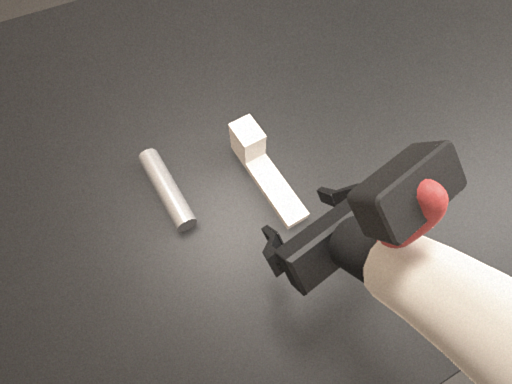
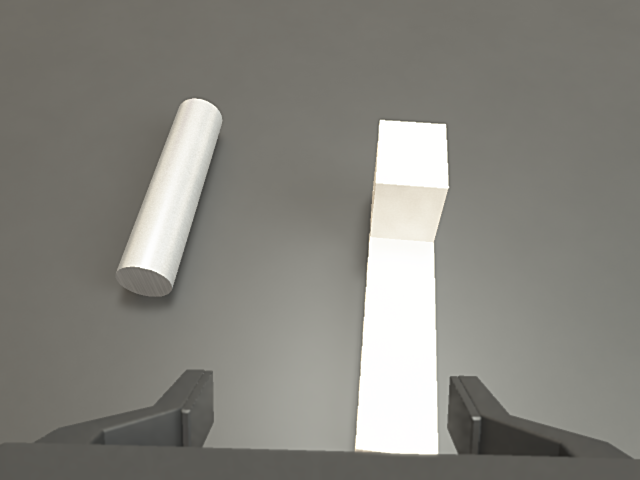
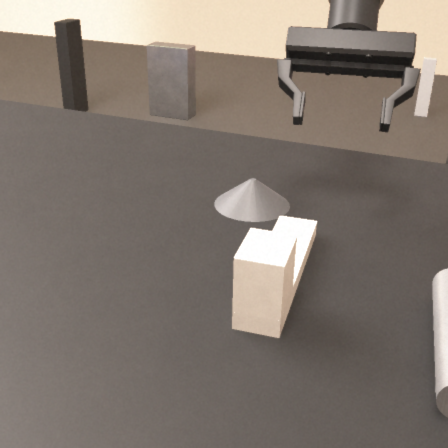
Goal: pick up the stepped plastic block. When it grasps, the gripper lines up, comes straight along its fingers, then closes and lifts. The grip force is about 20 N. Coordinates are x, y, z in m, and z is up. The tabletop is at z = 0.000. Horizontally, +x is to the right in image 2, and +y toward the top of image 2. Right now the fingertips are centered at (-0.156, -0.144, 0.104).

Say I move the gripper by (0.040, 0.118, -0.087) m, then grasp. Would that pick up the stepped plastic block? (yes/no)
yes

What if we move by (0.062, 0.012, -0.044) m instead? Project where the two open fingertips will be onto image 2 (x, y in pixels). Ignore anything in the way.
(410, 406) and (595, 410)

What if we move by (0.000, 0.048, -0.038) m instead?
(244, 311) and (413, 315)

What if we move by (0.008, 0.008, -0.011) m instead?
(248, 385) and (464, 390)

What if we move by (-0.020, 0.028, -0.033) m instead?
(183, 353) and (365, 357)

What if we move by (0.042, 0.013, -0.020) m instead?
(356, 380) and (560, 385)

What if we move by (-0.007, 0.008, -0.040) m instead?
(214, 415) and (403, 419)

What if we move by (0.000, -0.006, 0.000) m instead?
(211, 415) and (450, 421)
